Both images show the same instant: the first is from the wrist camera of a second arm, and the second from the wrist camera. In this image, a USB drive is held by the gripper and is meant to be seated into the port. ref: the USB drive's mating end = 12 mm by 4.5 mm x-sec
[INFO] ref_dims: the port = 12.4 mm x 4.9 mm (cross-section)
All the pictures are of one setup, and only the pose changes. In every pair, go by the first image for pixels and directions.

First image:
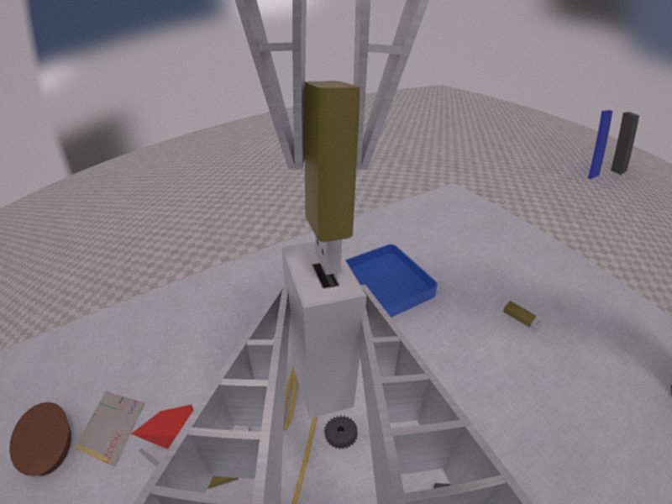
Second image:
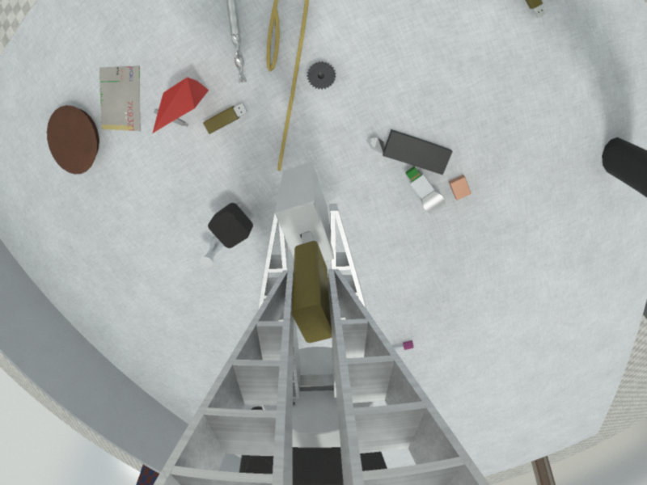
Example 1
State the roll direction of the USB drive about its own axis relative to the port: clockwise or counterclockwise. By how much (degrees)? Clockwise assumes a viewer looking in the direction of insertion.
counterclockwise, 0.5°
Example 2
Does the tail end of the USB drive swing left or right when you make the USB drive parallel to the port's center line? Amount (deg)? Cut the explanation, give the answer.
0.0°
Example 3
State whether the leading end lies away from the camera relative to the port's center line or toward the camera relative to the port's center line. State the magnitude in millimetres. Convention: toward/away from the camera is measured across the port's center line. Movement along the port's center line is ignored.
away, 2 mm
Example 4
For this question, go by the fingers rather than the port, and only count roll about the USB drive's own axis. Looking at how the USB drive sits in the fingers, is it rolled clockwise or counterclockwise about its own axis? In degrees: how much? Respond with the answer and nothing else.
counterclockwise, 17.4°
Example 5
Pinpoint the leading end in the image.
[327, 262]
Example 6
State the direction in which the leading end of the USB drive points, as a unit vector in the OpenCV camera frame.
[-0.02, 0.84, 0.55]

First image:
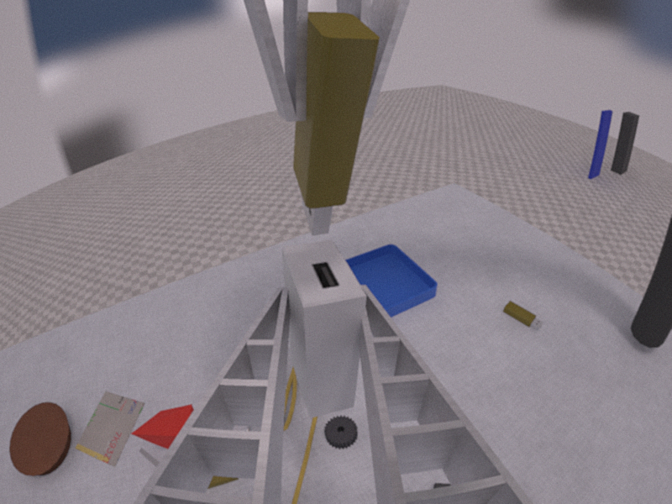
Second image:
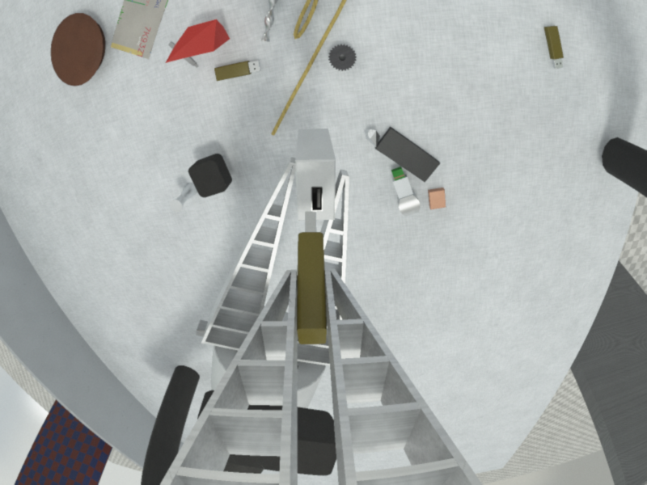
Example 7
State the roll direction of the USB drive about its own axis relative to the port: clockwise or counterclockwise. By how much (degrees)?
clockwise, 0.1°
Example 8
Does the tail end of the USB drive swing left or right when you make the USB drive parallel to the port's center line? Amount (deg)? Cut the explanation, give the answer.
left, 4.9°
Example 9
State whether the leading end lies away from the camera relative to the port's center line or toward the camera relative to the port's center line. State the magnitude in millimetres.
toward, 1 mm
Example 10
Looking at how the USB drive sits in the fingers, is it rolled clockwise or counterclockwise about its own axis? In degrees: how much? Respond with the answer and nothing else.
counterclockwise, 0.1°
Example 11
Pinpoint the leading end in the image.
[314, 217]
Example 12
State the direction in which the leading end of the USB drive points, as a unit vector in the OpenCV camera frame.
[-0.12, 0.59, 0.80]

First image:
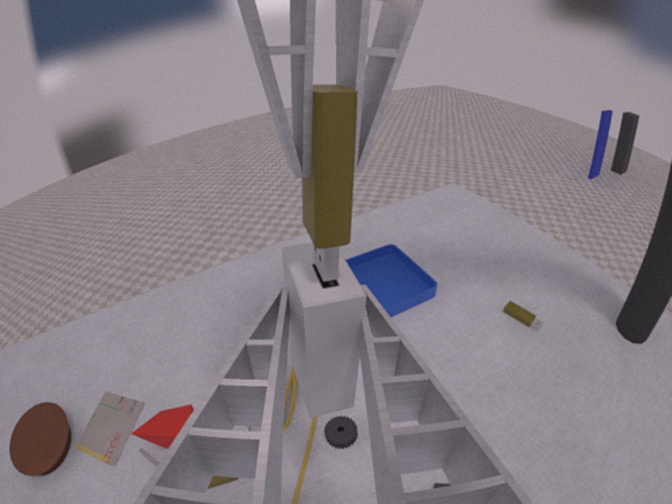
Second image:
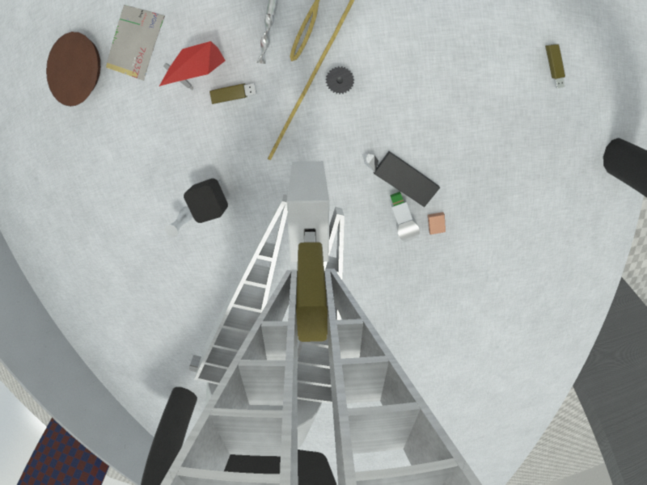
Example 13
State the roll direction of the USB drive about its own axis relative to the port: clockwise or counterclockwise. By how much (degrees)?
0.0°
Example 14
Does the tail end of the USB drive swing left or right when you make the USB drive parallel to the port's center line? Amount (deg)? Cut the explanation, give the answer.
0.0°
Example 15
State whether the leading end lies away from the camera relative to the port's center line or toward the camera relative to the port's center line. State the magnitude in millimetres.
0 mm
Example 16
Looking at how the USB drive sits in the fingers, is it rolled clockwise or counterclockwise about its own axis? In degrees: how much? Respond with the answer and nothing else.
0.0°
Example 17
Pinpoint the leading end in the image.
[325, 268]
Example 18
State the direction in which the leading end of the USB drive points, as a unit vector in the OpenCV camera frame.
[-0.02, 0.84, 0.55]

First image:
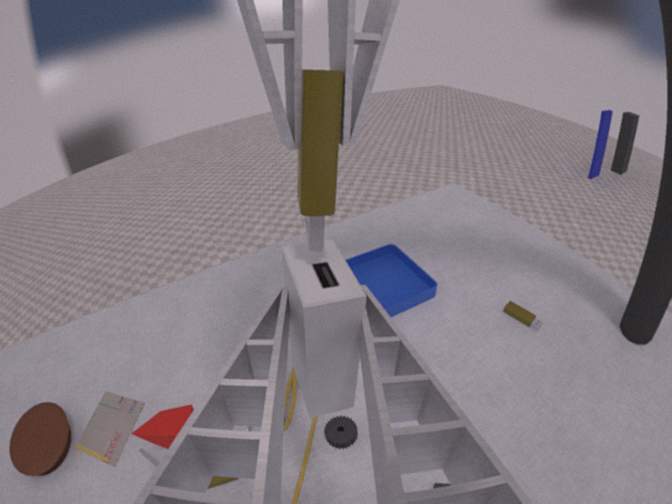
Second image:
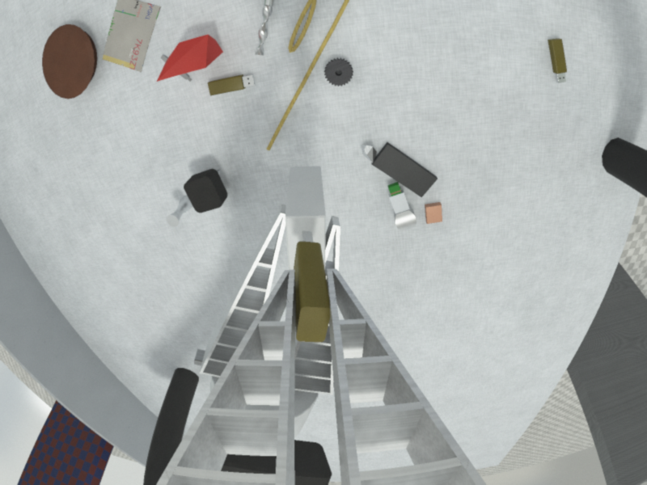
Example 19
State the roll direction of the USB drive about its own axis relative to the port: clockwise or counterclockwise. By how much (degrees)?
clockwise, 9.0°
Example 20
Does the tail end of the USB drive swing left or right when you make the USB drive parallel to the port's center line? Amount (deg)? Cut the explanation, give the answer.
left, 1.7°
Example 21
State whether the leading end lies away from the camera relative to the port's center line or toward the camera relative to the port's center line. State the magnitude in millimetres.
away, 9 mm
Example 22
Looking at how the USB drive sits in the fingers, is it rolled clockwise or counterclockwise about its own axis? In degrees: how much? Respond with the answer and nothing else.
clockwise, 8.9°
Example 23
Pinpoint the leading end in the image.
[314, 242]
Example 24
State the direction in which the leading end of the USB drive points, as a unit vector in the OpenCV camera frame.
[-0.05, 0.87, 0.49]

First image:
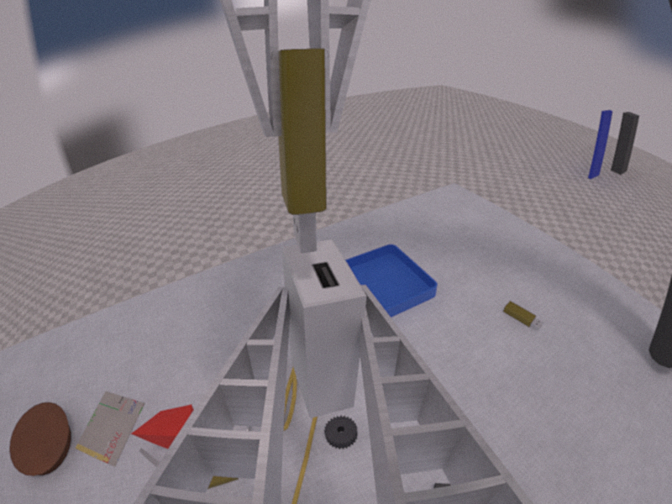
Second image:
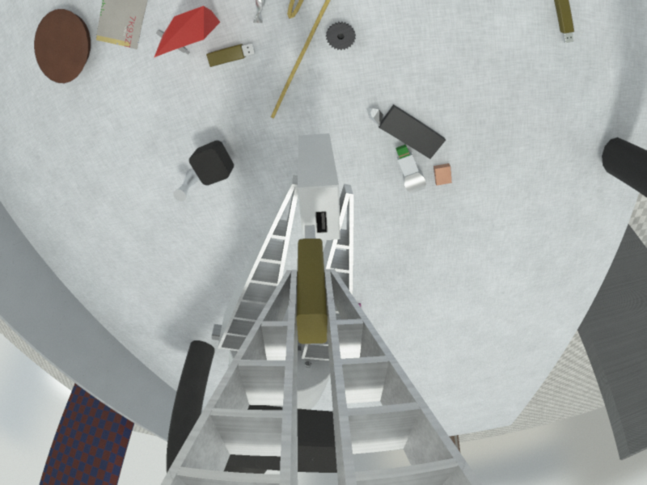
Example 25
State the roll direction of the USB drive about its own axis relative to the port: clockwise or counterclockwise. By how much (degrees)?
clockwise, 3.2°
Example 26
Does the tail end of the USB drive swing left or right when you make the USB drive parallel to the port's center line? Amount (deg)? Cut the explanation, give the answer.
right, 1.3°
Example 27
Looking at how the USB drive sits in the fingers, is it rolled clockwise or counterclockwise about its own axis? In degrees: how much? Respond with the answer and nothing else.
0.0°
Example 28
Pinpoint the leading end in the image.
[304, 242]
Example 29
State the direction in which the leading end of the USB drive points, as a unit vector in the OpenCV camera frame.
[0.00, 0.86, 0.50]

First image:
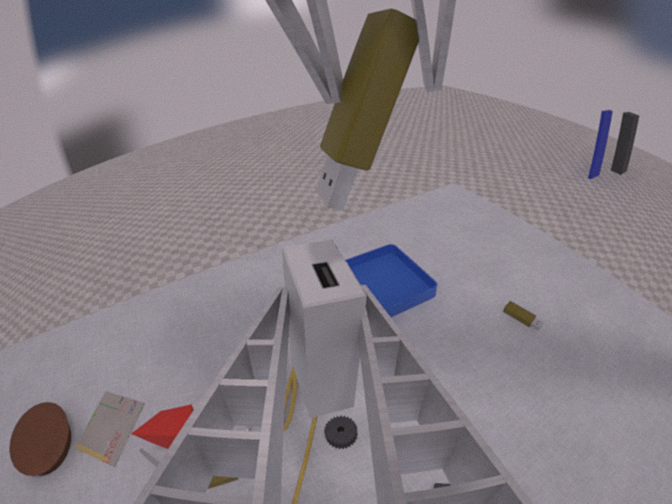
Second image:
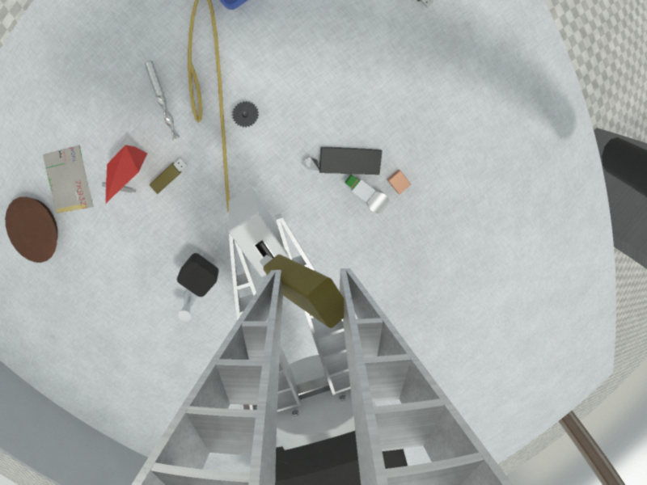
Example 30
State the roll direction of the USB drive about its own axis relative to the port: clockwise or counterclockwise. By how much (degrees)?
clockwise, 0.2°
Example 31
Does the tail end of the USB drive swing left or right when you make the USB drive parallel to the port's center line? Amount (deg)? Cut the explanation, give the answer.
left, 17.7°
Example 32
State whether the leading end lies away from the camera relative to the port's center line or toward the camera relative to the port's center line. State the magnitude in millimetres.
away, 2 mm
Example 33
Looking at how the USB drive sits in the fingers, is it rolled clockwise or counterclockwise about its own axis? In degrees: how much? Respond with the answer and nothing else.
counterclockwise, 32.0°
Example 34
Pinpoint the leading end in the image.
[328, 200]
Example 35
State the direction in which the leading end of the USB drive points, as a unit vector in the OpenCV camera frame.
[-0.33, 0.85, 0.40]
